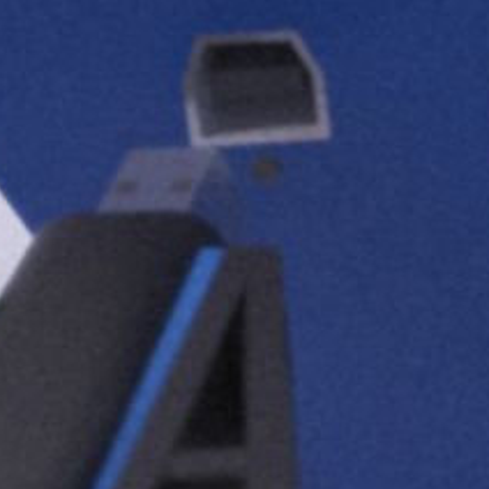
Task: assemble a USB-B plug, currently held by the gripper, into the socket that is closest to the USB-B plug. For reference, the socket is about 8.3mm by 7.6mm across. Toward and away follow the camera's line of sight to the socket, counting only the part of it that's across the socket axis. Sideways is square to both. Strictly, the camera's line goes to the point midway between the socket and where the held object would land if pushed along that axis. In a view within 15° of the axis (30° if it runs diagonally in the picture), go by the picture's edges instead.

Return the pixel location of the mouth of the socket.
[254, 88]

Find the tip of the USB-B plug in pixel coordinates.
[180, 195]

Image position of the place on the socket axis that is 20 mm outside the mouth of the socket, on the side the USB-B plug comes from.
[205, 254]

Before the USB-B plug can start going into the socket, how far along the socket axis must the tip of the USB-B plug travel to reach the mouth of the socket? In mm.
8.8 mm

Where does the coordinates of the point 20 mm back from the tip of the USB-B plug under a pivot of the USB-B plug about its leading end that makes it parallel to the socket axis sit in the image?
[118, 386]

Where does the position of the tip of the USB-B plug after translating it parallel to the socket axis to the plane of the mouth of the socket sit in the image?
[203, 125]

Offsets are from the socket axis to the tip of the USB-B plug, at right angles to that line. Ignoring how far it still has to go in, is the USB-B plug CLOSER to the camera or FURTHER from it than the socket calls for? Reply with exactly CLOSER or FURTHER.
FURTHER

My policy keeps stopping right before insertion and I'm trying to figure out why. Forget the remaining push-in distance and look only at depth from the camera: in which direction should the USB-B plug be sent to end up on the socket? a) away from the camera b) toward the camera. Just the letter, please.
b

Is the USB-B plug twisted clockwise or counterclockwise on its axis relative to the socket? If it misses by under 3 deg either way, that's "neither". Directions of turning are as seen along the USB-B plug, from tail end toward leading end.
neither

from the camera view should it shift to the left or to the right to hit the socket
to the right

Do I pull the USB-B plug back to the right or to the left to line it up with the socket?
right

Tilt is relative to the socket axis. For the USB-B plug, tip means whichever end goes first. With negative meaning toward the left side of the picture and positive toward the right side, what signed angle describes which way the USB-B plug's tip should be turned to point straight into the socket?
-4°

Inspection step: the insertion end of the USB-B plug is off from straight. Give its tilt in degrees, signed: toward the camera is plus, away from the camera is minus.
-4°

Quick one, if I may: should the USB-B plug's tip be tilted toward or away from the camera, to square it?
Toward
